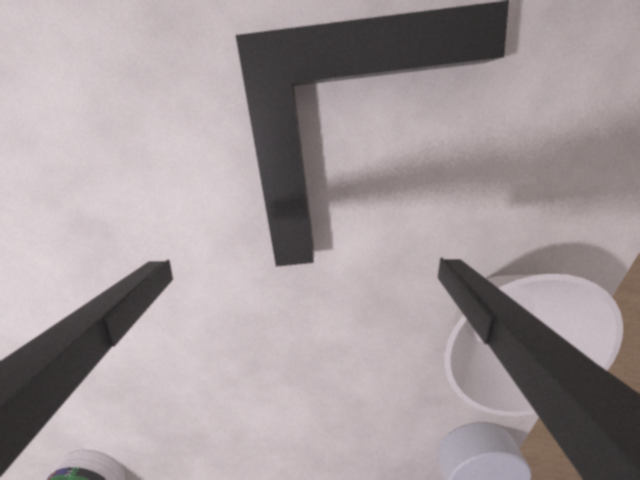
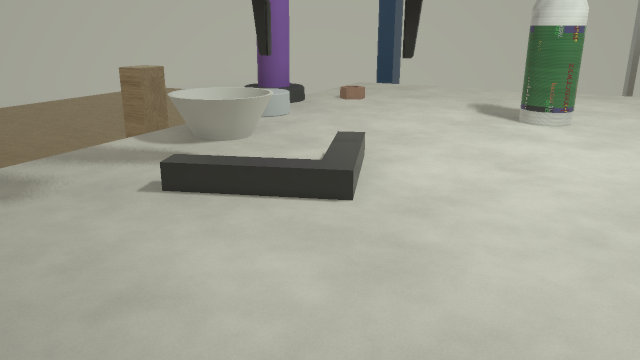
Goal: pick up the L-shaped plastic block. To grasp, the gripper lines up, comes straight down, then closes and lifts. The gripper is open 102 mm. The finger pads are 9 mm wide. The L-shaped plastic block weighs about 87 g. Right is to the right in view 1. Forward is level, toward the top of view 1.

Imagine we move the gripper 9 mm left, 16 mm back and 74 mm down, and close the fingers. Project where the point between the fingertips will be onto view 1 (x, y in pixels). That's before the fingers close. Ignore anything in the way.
[295, 239]

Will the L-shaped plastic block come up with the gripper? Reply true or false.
true

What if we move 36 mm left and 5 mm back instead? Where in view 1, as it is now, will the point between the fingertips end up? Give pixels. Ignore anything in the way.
[213, 279]

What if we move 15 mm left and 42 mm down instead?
[278, 231]
